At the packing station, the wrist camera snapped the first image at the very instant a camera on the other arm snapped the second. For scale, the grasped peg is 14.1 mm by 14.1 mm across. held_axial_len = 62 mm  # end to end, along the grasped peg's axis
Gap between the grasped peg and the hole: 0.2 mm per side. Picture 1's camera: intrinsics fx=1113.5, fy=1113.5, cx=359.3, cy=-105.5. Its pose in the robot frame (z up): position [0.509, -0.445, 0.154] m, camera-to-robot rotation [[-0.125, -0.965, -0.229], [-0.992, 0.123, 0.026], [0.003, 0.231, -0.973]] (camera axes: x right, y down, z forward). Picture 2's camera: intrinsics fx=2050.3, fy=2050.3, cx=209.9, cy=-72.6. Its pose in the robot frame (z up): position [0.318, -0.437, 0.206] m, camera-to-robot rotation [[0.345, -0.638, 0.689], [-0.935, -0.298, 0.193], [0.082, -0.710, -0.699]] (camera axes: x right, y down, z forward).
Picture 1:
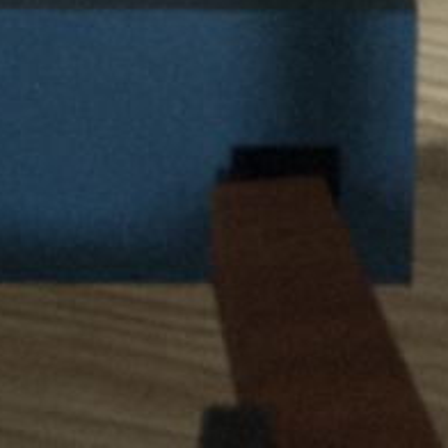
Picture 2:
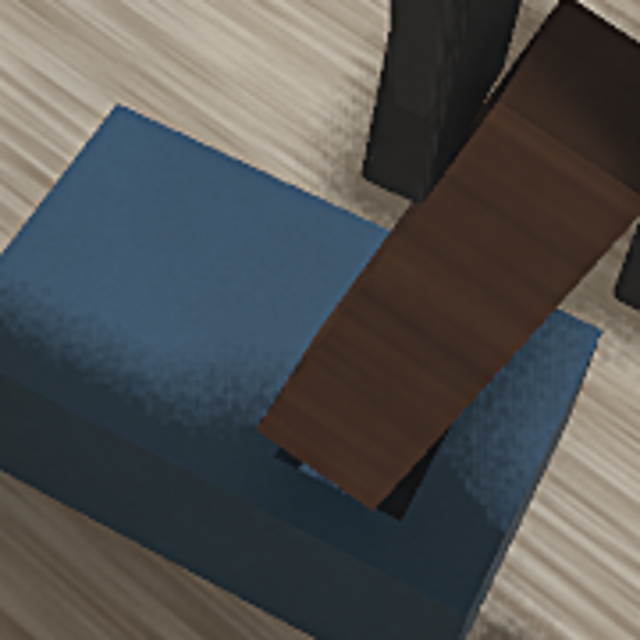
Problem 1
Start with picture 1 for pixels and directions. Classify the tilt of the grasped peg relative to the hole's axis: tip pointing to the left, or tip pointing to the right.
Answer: left
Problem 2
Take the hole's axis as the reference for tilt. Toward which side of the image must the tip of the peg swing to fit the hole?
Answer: Right
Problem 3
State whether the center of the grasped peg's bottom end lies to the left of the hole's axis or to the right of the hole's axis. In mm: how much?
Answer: 1.8 mm left
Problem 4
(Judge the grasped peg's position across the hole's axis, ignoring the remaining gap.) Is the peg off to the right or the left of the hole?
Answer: It's off to the left.
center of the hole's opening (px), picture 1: [285, 195]
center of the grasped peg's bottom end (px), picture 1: [266, 230]
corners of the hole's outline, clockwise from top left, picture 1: [229, 144], [340, 145], [339, 245], [231, 244]
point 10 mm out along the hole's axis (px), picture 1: [279, 235]
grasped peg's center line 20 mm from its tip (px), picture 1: [295, 321]
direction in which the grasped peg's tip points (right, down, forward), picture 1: [-0.24, -0.23, 0.94]
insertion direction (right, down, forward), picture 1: [0.00, -0.23, 0.97]
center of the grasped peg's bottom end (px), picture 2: [344, 418]
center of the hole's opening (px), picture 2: [366, 435]
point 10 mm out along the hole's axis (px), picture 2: [379, 382]
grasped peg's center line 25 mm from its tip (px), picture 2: [435, 306]
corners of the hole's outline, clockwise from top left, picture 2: [333, 354], [456, 414], [401, 521], [273, 456]
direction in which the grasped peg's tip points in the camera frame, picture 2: [-0.29, 0.60, 0.75]
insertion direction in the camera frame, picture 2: [-0.08, 0.71, 0.70]
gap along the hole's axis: 4.8 mm
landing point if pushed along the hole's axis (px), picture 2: [339, 443]
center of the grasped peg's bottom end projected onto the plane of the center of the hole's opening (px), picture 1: [269, 211]
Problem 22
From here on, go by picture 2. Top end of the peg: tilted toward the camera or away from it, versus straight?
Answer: Toward
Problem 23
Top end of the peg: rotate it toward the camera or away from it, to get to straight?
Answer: Away
